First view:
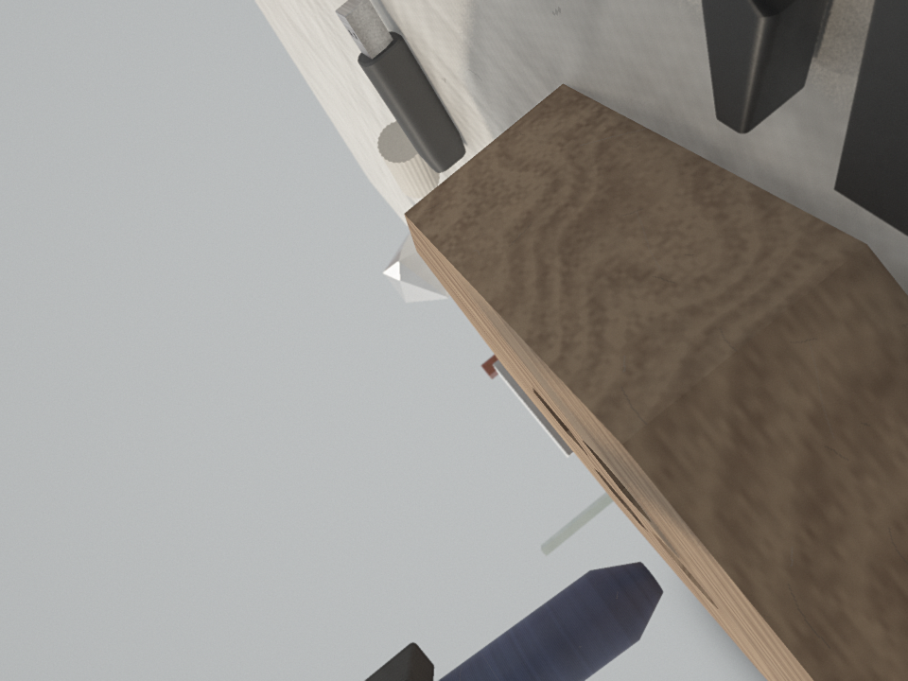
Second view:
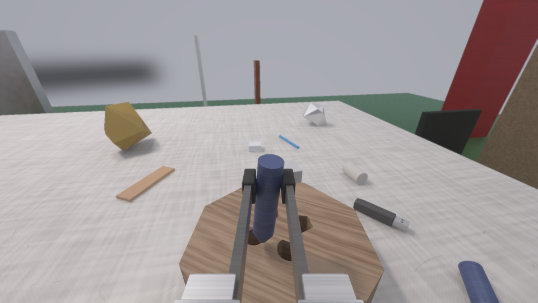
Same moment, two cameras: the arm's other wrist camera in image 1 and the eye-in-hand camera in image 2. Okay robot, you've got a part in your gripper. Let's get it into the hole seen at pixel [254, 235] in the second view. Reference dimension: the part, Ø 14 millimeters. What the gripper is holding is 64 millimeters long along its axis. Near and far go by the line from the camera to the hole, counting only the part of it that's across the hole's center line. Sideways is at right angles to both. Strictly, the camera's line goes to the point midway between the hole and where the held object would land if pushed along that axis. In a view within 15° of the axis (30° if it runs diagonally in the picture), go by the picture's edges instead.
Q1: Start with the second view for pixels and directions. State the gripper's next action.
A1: Tilt the part's rear end 5° left and 5° to the far side, pivoting on its tip. Shift the part 6 mm left and 8 mm to the far side. Then push it straight in.
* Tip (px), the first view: (651, 576)
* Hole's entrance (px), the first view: (683, 569)
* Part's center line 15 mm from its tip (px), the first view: (584, 626)
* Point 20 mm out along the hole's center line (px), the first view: (603, 635)
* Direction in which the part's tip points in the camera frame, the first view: [0.82, -0.56, 0.07]
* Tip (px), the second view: (262, 238)
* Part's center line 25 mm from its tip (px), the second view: (265, 213)
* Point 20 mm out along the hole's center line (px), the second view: (253, 214)
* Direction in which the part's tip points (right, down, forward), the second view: [-0.09, 0.86, 0.51]
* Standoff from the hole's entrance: 6 mm
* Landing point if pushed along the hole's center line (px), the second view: (262, 244)
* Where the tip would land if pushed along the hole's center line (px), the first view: (676, 556)
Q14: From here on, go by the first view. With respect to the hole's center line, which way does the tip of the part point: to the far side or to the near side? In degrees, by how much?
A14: 6° to the far side
